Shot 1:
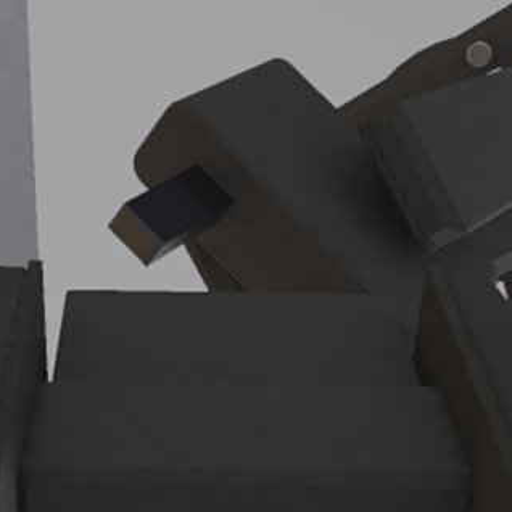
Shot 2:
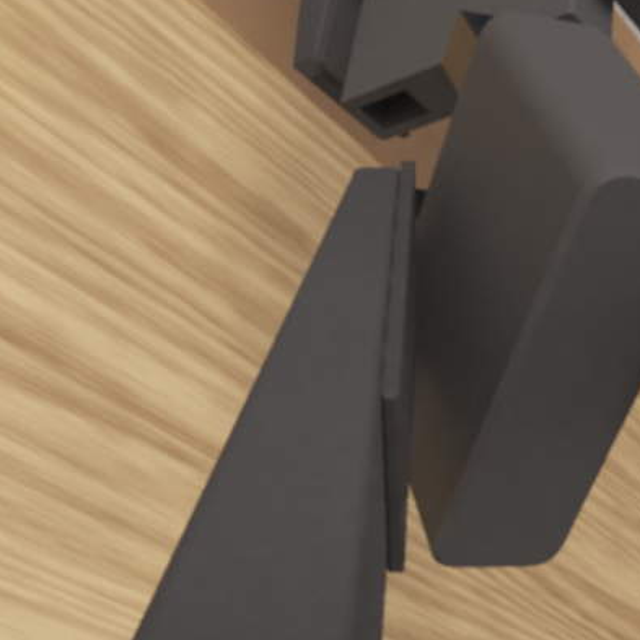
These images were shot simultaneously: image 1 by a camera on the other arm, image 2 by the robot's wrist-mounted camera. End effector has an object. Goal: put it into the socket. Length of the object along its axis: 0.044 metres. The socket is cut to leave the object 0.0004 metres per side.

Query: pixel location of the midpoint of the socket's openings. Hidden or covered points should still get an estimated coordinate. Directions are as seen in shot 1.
(227, 327)
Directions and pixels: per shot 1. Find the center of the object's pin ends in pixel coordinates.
(203, 308)
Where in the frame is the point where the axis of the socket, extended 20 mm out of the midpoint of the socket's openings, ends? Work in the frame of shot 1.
(220, 240)
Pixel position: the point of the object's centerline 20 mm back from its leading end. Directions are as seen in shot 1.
(285, 249)
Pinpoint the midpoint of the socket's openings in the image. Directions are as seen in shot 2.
(468, 82)
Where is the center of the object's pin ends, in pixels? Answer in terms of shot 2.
(436, 127)
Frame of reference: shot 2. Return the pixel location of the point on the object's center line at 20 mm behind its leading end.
(489, 229)
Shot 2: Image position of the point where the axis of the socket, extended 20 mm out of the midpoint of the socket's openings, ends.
(446, 230)
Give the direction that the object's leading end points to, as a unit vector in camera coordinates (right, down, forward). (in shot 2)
[-0.27, -0.57, 0.77]
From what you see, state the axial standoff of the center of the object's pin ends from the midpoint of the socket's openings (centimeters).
0.68
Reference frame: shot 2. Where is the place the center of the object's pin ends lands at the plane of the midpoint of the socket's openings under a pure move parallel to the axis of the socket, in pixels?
(444, 79)
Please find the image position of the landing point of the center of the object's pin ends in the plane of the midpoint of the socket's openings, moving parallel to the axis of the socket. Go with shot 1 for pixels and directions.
(205, 341)
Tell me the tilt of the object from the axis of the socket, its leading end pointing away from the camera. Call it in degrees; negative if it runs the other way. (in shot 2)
25
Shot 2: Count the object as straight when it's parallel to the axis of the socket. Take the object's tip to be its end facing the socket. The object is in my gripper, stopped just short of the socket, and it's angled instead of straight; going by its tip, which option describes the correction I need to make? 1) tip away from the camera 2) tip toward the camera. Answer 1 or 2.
2
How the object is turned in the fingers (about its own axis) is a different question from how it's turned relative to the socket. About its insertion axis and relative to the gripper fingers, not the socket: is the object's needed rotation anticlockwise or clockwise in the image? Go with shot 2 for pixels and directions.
anticlockwise
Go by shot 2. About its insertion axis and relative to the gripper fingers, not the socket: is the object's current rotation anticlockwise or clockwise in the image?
clockwise
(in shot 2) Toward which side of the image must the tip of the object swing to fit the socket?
Right
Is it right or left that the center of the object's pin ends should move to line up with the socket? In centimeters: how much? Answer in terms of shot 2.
0.28 cm right
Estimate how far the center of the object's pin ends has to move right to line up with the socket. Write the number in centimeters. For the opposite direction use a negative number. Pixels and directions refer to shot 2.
0.28
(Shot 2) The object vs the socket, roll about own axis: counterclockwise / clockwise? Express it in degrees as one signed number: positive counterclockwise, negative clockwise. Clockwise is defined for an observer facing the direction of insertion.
34
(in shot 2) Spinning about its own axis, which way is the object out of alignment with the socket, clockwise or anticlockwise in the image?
It's out anticlockwise.
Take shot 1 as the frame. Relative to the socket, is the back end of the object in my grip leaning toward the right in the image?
Yes
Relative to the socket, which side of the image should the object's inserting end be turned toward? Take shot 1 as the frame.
Right
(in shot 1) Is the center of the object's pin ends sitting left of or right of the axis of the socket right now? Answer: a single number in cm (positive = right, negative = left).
-0.24
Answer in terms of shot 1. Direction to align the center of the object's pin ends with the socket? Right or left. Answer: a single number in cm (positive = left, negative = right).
-0.24
